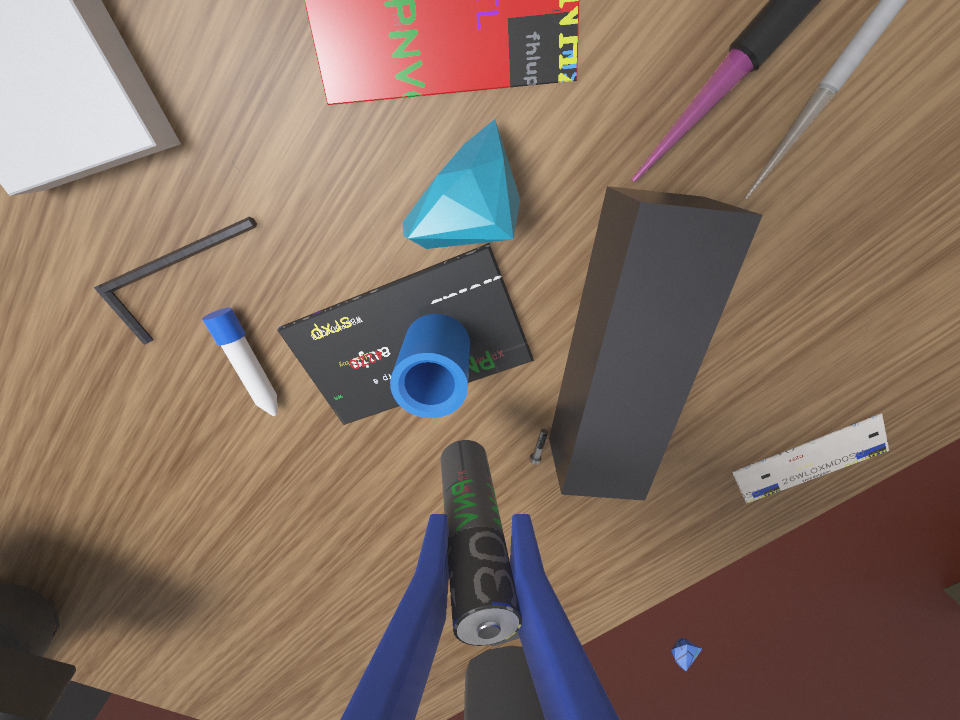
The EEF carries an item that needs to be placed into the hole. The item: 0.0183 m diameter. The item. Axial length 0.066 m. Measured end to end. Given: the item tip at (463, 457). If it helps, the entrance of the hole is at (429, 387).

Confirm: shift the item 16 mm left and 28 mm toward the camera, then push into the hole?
Not yet. Tilt the item's tail end 8° left, pivoting on its tip. Then make that move, and guide it straight in.
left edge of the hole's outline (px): (403, 384)
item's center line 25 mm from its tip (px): (470, 507)
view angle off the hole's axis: 34°
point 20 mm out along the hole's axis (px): (422, 419)
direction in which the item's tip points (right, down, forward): [-0.13, -0.48, 0.87]
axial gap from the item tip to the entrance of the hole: 6 mm
